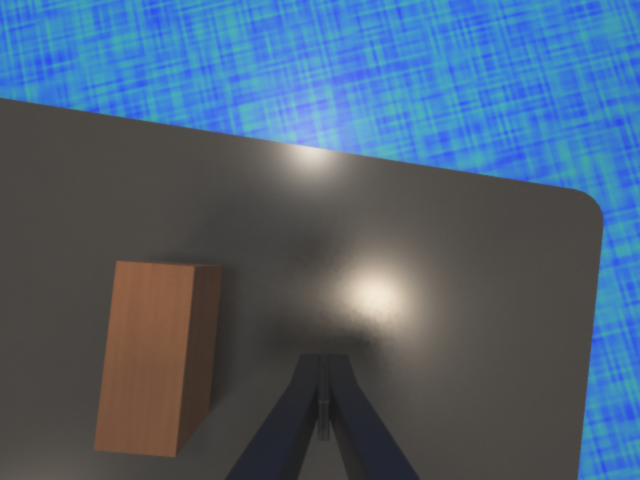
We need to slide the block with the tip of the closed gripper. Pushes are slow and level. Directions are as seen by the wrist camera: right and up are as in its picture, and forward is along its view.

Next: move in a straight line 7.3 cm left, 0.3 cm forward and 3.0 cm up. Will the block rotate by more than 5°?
Yes

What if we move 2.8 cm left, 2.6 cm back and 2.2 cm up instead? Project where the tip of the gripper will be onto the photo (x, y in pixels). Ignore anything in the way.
[241, 336]

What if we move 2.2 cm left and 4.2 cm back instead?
[248, 430]
